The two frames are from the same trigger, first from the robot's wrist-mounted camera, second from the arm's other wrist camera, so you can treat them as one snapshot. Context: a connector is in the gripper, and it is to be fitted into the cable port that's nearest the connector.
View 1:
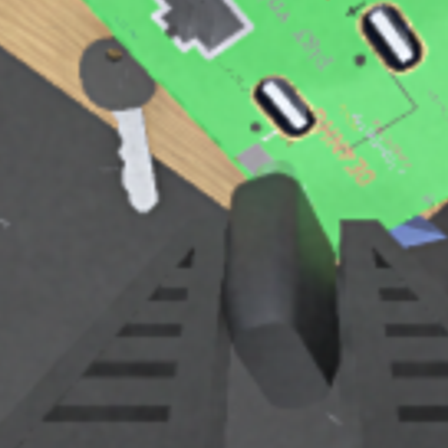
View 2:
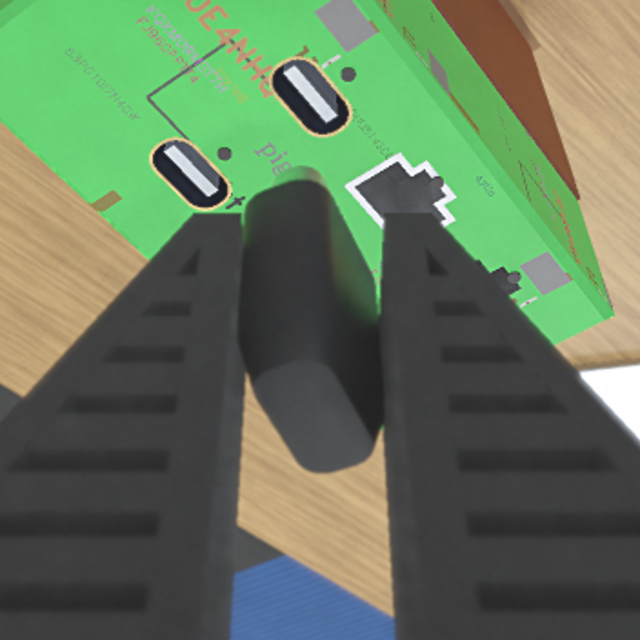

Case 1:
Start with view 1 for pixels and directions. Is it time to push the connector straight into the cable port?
Not yet. Turn the connector 13.1° counterclockwise, as seen from its back end. Then guide it straight in.
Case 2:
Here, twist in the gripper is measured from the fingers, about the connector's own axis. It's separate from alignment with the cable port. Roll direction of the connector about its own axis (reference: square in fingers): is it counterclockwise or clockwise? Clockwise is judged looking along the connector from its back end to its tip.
counterclockwise
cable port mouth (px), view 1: [285, 107]
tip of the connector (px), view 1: [285, 192]
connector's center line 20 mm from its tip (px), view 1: [283, 287]
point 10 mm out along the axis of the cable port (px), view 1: [285, 139]
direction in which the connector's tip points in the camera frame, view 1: [0.01, -0.63, 0.78]
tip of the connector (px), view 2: [310, 207]
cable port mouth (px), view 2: [310, 97]
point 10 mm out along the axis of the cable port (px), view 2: [310, 138]
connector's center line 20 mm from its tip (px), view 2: [312, 322]
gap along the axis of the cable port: 24.4 mm
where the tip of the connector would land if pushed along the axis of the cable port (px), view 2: [310, 97]
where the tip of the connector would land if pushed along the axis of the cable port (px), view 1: [285, 108]
